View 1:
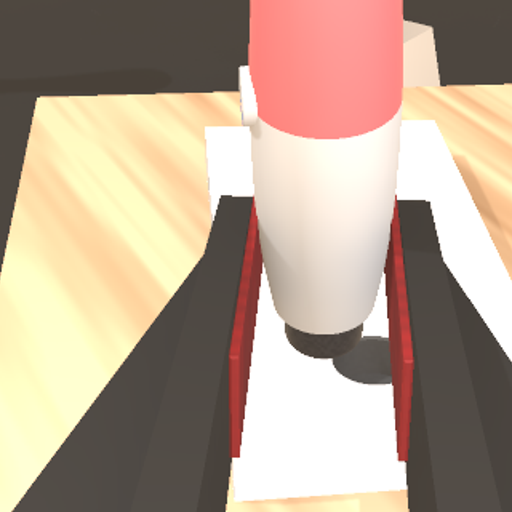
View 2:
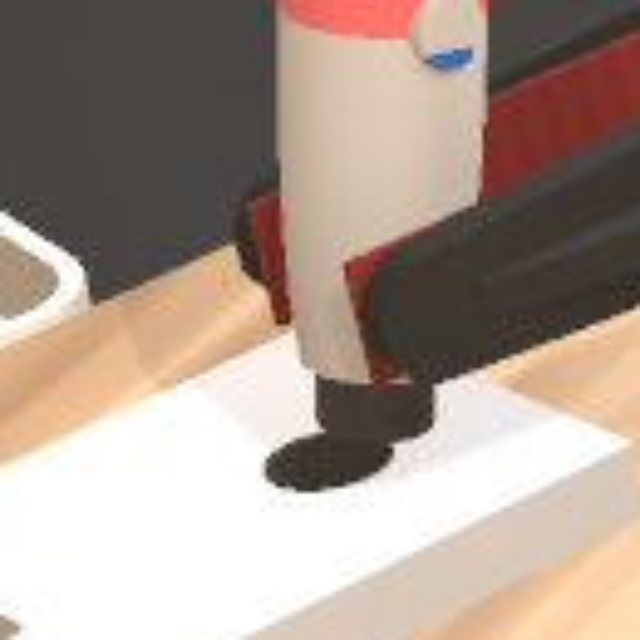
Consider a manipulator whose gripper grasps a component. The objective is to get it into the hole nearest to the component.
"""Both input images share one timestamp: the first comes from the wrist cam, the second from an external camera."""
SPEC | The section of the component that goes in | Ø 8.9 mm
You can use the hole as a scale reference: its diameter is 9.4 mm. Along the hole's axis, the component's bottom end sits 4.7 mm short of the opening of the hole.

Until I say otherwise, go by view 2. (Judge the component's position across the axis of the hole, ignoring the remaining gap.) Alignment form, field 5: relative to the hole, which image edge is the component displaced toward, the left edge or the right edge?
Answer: Right edge

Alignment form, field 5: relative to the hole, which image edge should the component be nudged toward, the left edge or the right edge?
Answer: Left edge

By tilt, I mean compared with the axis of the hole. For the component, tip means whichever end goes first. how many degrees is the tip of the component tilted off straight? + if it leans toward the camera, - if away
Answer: +4°

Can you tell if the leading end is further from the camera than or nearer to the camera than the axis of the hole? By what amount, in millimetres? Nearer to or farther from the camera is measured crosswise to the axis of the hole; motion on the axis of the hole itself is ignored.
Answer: 4.8 mm nearer

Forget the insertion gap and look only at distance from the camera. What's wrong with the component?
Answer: Too close to the camera.

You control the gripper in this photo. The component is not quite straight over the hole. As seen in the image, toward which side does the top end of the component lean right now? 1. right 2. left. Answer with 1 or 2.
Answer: 1
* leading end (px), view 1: [323, 332]
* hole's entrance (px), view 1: [374, 359]
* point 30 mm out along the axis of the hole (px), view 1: [385, 125]
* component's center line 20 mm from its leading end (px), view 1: [324, 195]
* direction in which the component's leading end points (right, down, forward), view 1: [-0.02, 0.78, 0.63]
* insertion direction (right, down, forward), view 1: [-0.03, 0.88, 0.47]
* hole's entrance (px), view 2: [328, 460]
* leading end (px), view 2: [375, 423]
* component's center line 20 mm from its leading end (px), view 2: [380, 170]
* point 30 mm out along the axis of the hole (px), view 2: [262, 100]
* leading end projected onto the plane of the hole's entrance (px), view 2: [385, 478]
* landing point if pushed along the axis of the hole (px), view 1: [323, 366]
